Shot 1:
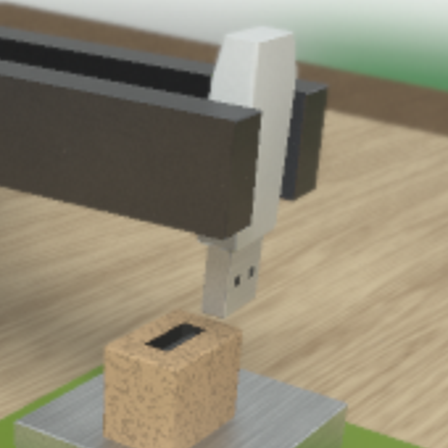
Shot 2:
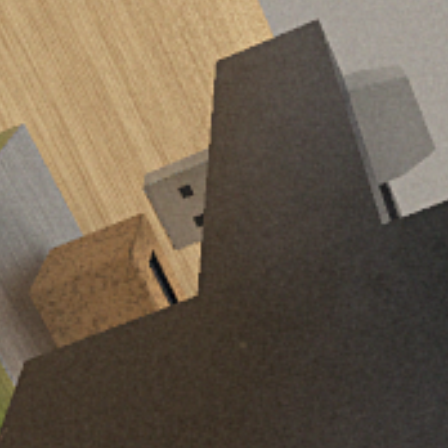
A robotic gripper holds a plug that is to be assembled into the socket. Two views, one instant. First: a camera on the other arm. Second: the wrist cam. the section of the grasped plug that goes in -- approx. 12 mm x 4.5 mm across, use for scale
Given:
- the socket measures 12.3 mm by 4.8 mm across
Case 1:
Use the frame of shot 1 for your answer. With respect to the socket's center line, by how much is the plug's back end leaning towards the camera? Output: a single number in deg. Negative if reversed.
1

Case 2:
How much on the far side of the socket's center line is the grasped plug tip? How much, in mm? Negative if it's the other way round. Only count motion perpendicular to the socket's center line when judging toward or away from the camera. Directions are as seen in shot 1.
7.5
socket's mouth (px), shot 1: (175, 336)
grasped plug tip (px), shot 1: (228, 305)
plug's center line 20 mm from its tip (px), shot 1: (242, 185)
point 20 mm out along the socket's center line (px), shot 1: (182, 215)
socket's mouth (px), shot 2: (167, 290)
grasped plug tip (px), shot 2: (159, 213)
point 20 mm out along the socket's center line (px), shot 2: (289, 243)
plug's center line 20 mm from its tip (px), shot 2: (280, 163)
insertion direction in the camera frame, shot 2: [-0.91, 0.38, 0.13]
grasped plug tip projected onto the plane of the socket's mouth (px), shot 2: (140, 220)
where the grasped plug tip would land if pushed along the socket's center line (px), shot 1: (227, 323)

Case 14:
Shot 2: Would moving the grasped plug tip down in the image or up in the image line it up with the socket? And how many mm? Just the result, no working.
11.2 mm down
